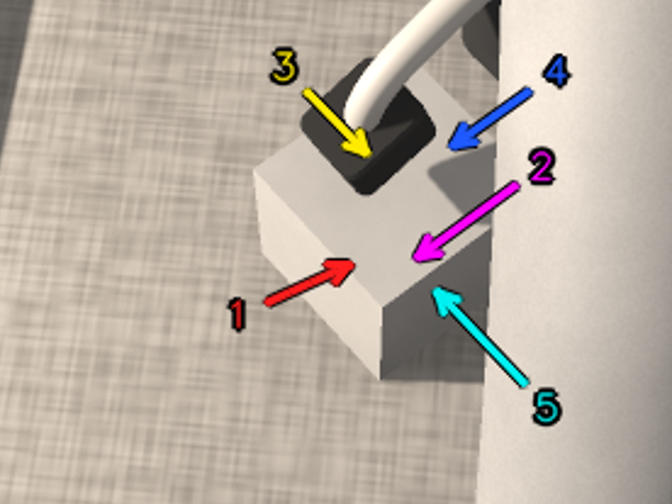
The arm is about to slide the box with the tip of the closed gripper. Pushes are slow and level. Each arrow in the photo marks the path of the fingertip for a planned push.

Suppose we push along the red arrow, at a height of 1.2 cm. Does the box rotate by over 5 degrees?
No
